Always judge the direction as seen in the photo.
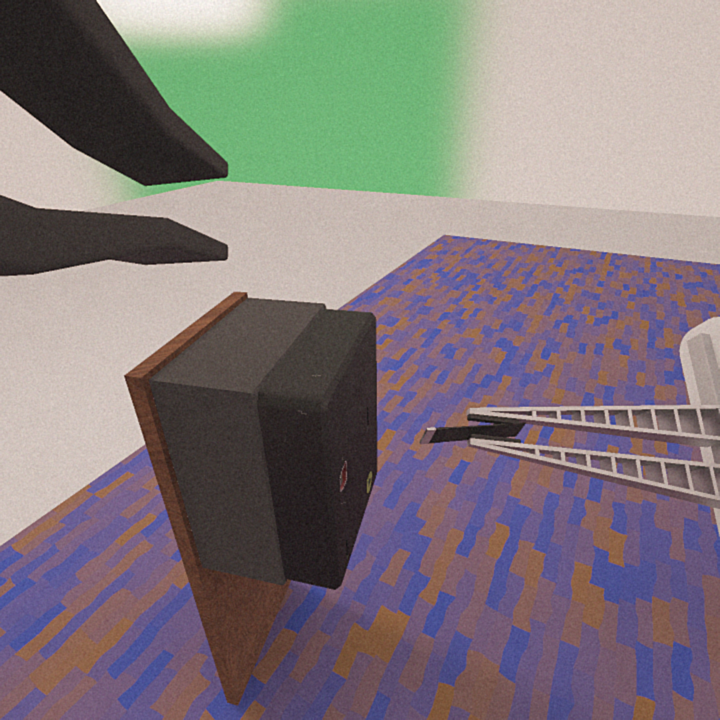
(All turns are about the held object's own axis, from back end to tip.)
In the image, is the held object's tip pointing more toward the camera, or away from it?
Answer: toward
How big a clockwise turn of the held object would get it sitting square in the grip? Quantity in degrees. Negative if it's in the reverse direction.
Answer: +25.0
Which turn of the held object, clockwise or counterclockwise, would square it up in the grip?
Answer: clockwise
